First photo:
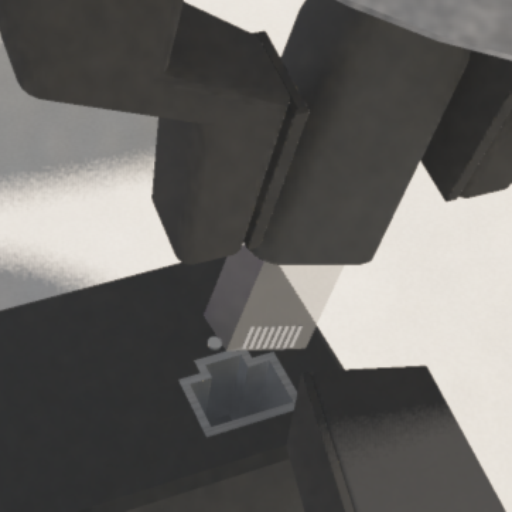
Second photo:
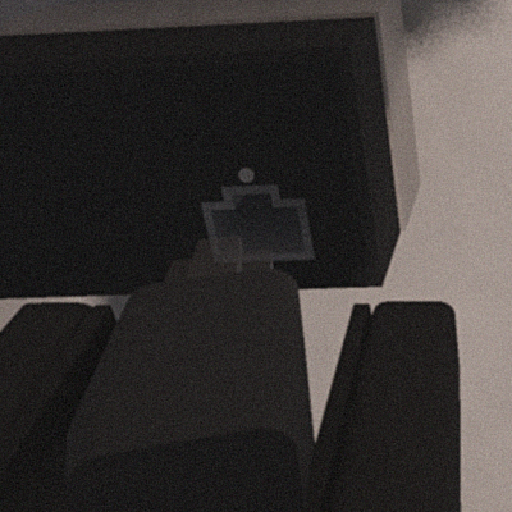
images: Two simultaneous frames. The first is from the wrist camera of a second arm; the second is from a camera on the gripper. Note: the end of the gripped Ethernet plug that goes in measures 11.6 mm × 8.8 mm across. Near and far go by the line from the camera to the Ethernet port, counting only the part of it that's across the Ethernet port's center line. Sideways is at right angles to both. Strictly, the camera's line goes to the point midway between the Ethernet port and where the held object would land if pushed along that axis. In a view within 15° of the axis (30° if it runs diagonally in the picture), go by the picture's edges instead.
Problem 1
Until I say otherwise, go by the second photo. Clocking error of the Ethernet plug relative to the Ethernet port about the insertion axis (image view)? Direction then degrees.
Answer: CW 2 deg
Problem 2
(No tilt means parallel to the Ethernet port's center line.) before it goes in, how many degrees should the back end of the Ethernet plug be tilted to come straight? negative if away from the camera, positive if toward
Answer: -19°
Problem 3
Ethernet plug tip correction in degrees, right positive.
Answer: 8
